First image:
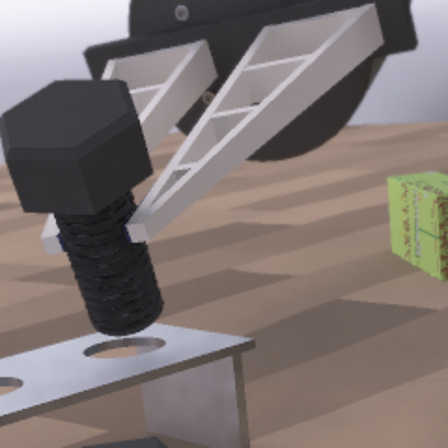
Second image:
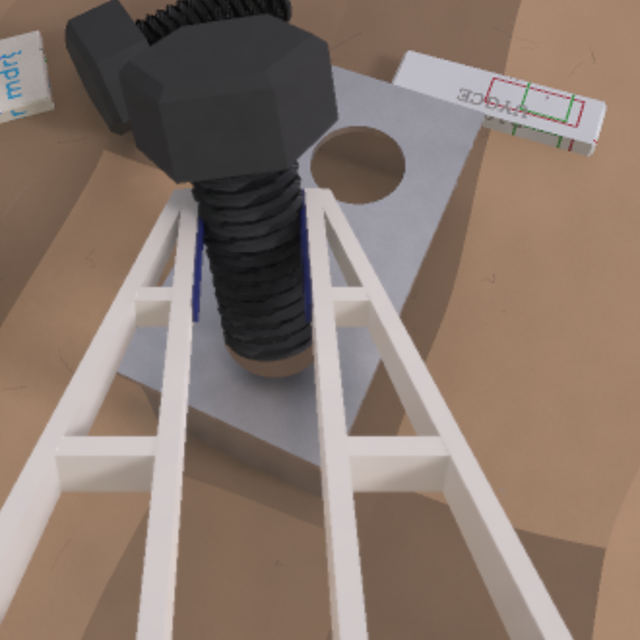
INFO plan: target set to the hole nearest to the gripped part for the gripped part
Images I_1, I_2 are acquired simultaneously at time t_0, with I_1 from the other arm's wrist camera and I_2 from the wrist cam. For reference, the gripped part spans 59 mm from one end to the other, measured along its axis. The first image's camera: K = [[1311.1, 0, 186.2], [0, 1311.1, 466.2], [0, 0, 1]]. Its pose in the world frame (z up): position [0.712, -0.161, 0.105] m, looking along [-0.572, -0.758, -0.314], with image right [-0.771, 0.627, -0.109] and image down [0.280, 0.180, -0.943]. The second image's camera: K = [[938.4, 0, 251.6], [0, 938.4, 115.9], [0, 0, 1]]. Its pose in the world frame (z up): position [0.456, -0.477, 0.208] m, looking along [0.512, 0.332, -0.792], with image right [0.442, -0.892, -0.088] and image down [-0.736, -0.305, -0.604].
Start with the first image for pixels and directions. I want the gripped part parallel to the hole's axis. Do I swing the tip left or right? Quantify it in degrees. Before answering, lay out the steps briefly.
Tip at (127, 312)
50 mm back along its center line: (75, 147)
If it were straight, that would be at (102, 113)
The difference has a component of 30.1 px left
At about 4.21 px/mm, that's 30.1 / 4.21 = 7.1 mm
Its top leans asin(7.1 / 50) = 8° that way, so its tip points right
So: Left, 8°
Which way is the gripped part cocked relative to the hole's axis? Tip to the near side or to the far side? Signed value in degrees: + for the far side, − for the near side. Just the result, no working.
27
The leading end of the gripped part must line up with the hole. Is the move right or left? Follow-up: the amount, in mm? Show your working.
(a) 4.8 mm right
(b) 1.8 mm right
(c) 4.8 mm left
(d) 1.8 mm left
Tip at (127, 312), hole at (124, 347)
Gap along the axis ≈ 7.9 mm
Pushed straight in, it lands at (131, 343)
Its miss has a component of 7.1 px right
Scale that way ≈ 3.89 px/mm
Offset = 7.1 / 3.89 = 1.8 mm
So: d
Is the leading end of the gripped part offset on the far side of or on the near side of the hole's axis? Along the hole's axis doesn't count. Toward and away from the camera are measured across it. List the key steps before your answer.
The first image: tip at (127, 312), hole at (124, 347)
The second image: tip at (274, 330), hole at (275, 326)
Let g be the gap along the axis, d the offset away from the first image's camera, and s the offset to the right in the first image
s ≈ 1.8 mm
In the first image it looks 8.6 mm out along the axis: 0.98 g + 0.22 d = 8.6
In the second image it looks -0.7 mm out along the axis: 0.42 g - 0.85 d - 0.32 s = -0.7
Solving: g = 7.9 mm, d = 4.0 mm
So: Far side
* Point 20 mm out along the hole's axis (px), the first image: (114, 269)
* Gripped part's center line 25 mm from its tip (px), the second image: (253, 220)
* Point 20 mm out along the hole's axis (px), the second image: (268, 280)
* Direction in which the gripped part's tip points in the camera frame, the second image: [0.17, 0.89, 0.42]
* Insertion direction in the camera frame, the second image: [0.09, 0.60, 0.79]
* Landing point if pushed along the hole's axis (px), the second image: (277, 347)
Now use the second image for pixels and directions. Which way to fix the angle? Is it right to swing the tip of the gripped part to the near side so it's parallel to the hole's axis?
No
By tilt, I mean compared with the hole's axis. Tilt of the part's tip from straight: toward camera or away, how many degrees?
Toward, 28°
